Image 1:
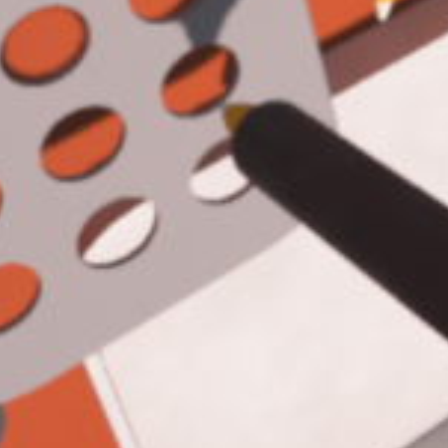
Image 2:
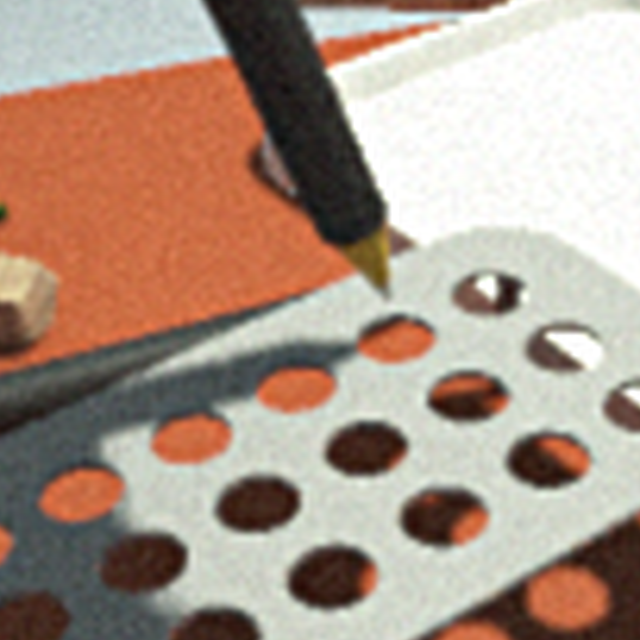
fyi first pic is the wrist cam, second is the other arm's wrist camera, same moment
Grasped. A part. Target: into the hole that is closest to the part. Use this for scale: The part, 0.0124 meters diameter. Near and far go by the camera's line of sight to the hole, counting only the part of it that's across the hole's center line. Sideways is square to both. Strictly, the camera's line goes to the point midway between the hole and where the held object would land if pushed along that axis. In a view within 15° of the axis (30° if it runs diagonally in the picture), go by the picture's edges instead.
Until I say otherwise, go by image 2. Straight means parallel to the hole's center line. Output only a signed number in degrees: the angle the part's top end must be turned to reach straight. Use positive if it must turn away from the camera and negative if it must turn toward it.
7.2
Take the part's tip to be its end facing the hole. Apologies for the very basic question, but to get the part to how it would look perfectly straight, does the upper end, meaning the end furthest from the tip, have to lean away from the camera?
Yes
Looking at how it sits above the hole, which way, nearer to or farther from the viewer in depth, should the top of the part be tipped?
Away from the viewer
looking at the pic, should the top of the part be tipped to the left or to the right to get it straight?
right
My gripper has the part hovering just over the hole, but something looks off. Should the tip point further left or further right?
Further left.
